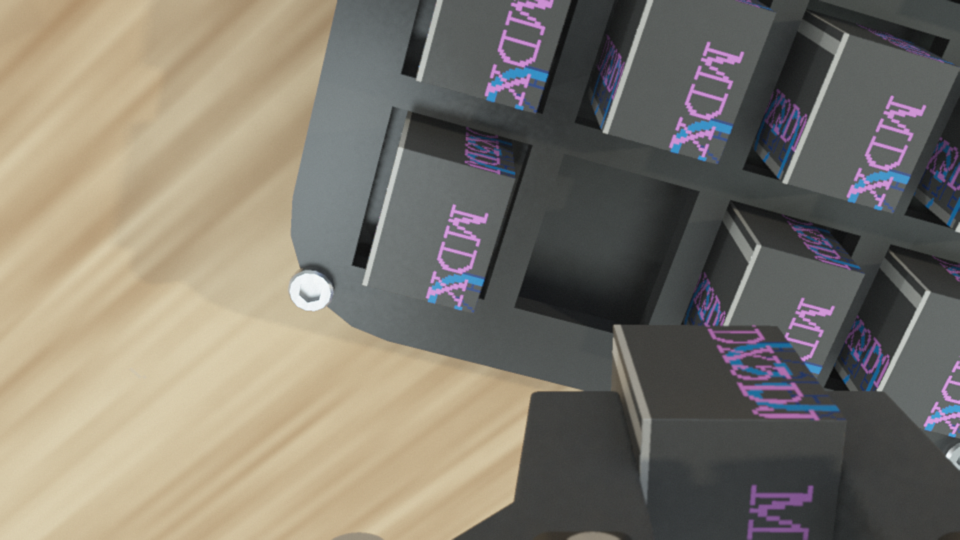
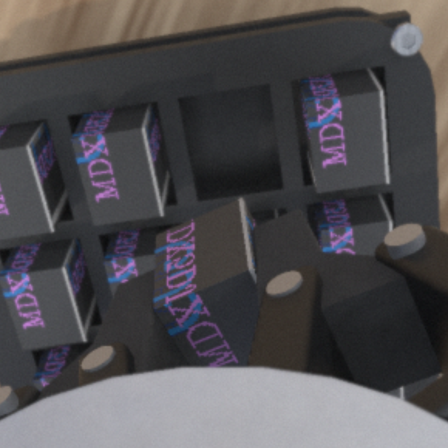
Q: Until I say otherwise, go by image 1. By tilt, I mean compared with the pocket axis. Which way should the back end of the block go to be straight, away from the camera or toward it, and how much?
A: Away from the camera, 6 degrees.

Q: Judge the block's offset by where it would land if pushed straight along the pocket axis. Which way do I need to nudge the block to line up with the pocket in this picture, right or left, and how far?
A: Left, 3.2 mm

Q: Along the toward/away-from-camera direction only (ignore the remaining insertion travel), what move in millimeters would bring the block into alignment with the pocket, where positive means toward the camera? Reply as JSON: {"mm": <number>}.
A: {"mm": -1.3}

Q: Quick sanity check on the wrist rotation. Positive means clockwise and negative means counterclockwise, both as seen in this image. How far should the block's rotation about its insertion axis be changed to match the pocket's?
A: 16°
